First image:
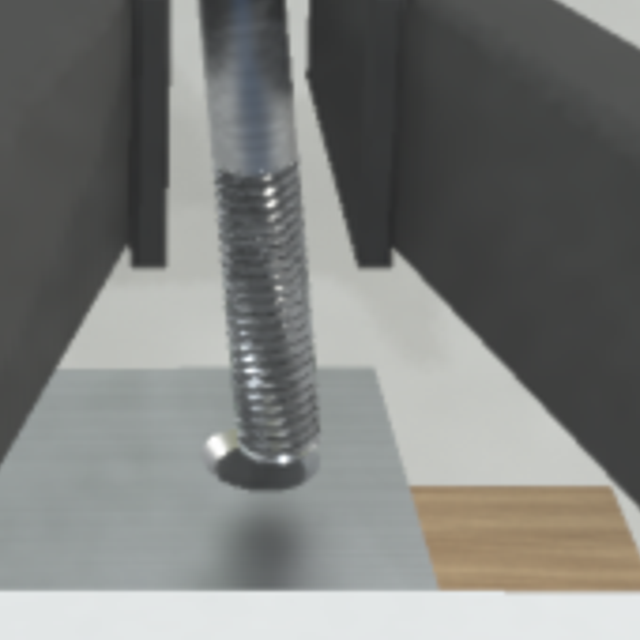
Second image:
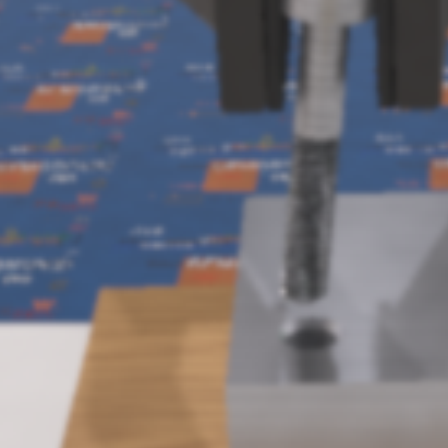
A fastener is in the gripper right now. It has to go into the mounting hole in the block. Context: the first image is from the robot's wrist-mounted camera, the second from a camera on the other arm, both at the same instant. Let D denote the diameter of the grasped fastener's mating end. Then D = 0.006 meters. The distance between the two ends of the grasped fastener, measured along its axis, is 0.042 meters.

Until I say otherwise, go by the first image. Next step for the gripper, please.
Tilt the fastener's tail end 6 degrees right, pivoting on its tip. Shift the fastener 1.3 mm left and 3.3 mm to the far side. Then slide it straight in.
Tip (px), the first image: (279, 441)
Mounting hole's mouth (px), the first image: (260, 458)
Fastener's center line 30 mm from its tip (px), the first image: (245, 44)
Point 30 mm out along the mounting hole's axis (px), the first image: (273, 69)
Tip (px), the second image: (303, 294)
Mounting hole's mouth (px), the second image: (311, 333)
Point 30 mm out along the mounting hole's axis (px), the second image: (303, 105)
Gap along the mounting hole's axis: 3.5 mm
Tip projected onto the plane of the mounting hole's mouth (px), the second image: (304, 319)
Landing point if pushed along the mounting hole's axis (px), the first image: (278, 485)

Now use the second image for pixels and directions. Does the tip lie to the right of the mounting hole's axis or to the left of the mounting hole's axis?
Left

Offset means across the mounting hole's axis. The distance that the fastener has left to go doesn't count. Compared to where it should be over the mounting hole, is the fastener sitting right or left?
left
